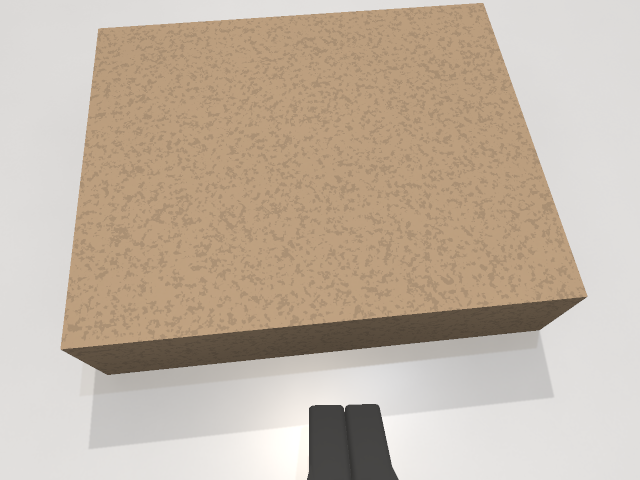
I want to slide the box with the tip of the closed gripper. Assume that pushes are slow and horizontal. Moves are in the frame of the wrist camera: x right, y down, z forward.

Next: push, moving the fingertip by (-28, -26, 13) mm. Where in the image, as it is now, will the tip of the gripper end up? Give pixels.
(239, 306)

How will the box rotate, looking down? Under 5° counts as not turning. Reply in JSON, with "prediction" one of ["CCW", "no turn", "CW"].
{"prediction": "CW"}
